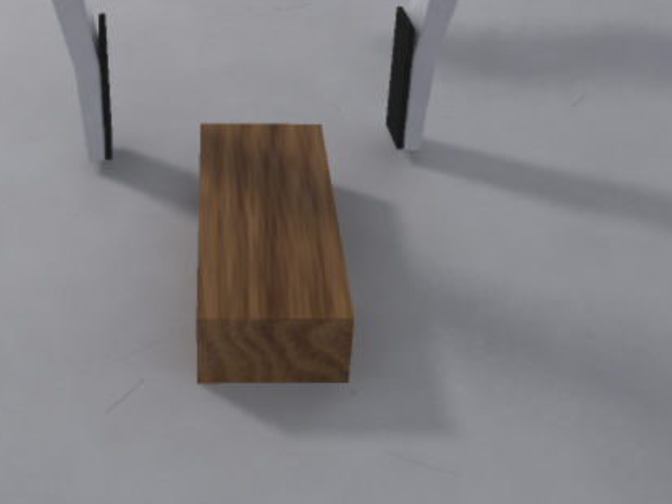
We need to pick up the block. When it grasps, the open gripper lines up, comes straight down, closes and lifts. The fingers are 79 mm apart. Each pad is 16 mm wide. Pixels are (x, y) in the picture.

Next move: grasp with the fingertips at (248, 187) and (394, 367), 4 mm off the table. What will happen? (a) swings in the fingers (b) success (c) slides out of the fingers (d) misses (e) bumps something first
e
